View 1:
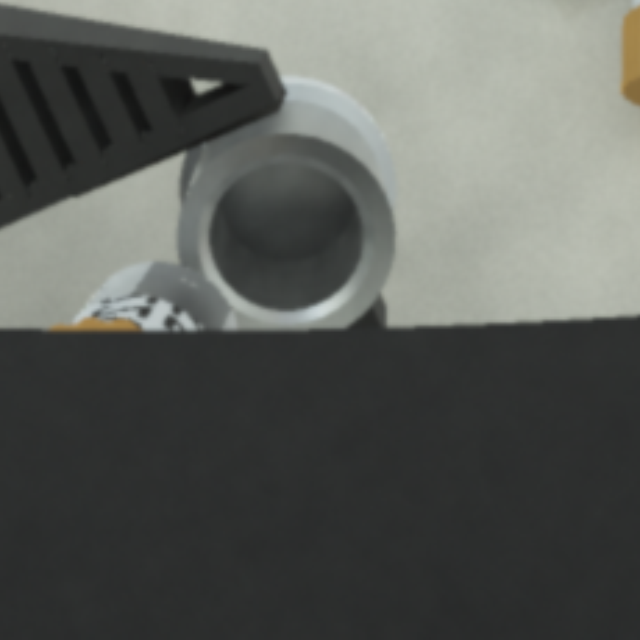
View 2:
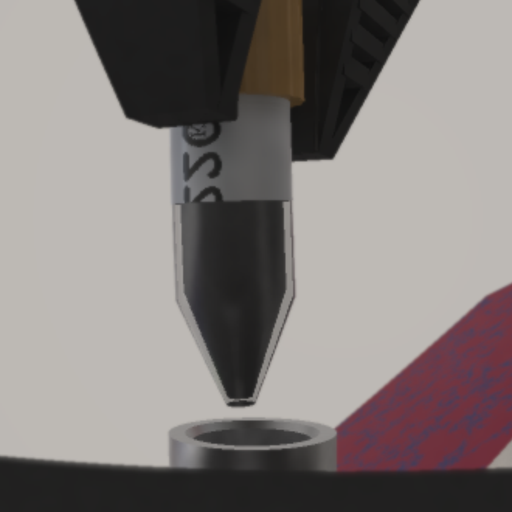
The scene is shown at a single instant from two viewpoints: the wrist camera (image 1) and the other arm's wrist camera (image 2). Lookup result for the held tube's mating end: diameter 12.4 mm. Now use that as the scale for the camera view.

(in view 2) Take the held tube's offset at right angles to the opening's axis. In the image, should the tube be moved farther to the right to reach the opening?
Yes
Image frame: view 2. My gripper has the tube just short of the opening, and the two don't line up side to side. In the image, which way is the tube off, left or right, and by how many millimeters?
Left, 1.3 mm
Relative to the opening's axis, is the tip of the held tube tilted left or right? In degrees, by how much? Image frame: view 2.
right, 2.4 degrees
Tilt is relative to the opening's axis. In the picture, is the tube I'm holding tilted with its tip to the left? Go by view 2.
No
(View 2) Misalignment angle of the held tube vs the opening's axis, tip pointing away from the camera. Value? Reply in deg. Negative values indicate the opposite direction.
3.9
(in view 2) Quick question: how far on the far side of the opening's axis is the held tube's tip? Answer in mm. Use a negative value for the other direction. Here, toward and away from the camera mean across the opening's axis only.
-9.6
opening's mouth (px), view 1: [286, 240]
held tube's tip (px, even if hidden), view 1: [183, 296]
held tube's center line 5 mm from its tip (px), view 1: [173, 313]
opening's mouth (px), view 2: [252, 432]
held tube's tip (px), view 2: [240, 403]
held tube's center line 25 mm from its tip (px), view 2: [230, 162]
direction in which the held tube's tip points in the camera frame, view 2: [0.03, 1.00, 0.00]
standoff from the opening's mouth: 4.9 mm
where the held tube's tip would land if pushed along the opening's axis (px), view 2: [241, 449]
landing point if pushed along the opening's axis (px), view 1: [187, 281]
